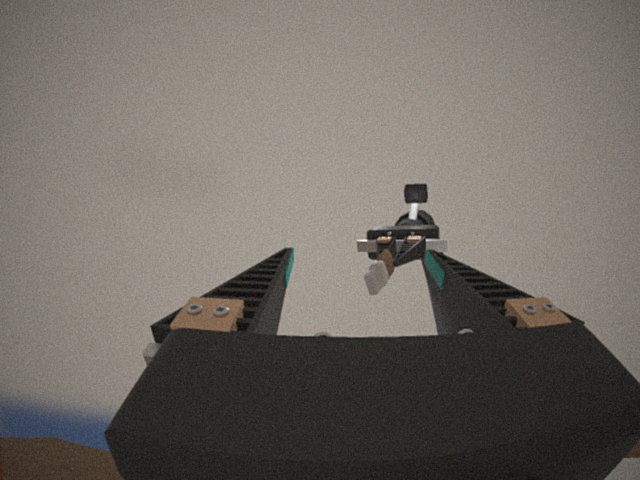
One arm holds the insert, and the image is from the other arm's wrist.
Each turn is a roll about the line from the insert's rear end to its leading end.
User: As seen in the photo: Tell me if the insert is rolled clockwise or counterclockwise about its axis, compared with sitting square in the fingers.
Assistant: Counterclockwise
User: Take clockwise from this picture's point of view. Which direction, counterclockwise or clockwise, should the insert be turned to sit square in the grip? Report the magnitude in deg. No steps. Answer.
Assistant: Clockwise, 14 degrees
